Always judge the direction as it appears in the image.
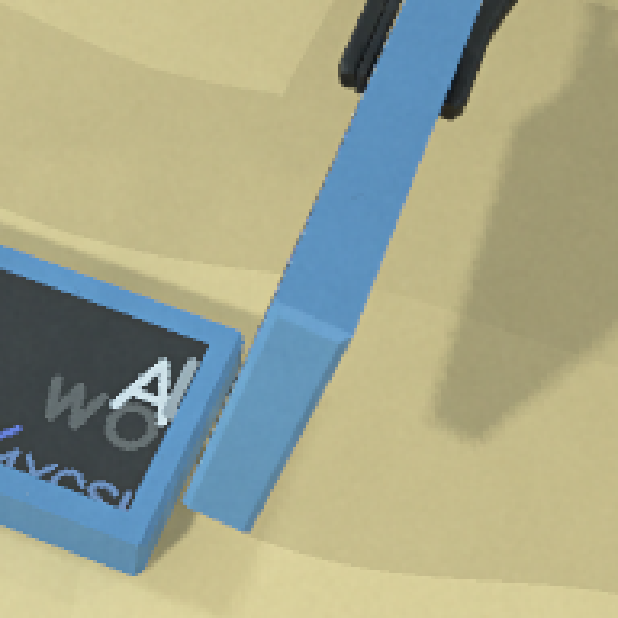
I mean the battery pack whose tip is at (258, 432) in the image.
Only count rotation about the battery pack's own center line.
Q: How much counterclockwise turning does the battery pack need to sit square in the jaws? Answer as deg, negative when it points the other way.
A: 8.7

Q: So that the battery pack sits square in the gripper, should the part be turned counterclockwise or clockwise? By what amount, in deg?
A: counterclockwise, 8.7 deg
